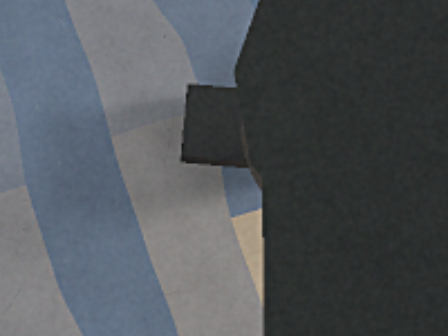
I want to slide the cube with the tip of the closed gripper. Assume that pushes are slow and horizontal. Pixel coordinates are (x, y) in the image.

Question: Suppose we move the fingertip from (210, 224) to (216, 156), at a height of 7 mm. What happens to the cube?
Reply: It slides along with almost no turn.

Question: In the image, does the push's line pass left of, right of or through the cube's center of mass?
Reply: Through it

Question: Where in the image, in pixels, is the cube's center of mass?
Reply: (218, 127)

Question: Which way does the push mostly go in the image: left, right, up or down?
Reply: up
